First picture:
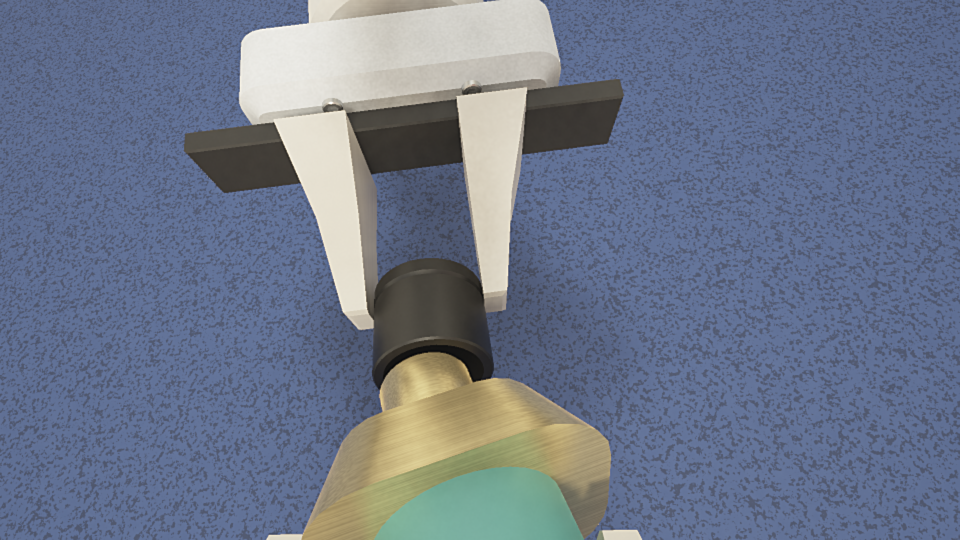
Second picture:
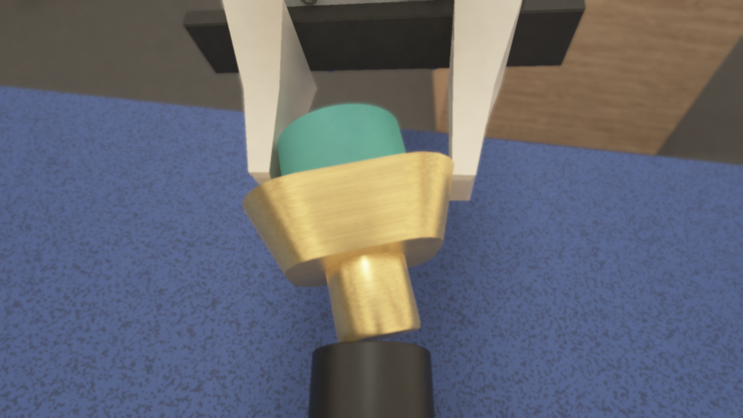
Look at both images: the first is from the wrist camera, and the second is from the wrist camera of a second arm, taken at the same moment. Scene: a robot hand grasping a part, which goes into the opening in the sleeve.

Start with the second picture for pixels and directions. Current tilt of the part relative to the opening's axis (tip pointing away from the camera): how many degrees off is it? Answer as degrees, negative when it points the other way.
9
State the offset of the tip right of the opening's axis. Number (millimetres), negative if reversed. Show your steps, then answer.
Tip at (380, 337), opening at (371, 353)
Gap along the axis ≈ 3.1 mm
Pushed straight in, it lands at (380, 351)
Its miss has a component of 9.1 px right
Scale that way ≈ 4.52 px/mm
Offset = 9.1 / 4.52 = 2.0 mm
=> 2.0
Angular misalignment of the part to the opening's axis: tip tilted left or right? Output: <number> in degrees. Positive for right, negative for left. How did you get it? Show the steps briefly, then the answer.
Tip at (380, 337)
50 mm back along its center line: (339, 143)
If it were straight, that would be at (378, 155)
The difference has a component of 37.8 px left
At about 3.67 px/mm, that's 37.8 / 3.67 = 10.3 mm
Its rear end leans asin(10.3 / 50) = 12° that way, so its tip points right
=> 12
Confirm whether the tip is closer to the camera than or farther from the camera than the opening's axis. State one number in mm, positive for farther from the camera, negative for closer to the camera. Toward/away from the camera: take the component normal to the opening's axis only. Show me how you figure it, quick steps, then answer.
The second picture: tip at (380, 337), opening at (371, 353)
The first picture: tip at (424, 384), opening at (434, 375)
Let g be the gap along the axis, d the offset away from the second picture's camera, and s the offset to the right in the second picture
s ≈ 2.0 mm
In the second picture it looks 3.4 mm out along the axis: 0.98 g - 0.18 d = 3.4
In the first picture it looks 1.8 mm out along the axis: 0.84 g + 0.55 d + 0.05 s = 1.8
Solving: g = 3.2 mm, d = -1.7 mm
=> -1.7
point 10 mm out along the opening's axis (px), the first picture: (436, 416)
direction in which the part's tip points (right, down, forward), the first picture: [-0.30, -0.56, 0.77]
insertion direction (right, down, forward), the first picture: [-0.11, -0.72, 0.69]
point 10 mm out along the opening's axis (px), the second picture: (371, 308)
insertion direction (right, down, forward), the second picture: [0.00, 0.87, -0.49]
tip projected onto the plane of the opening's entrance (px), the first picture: (423, 372)
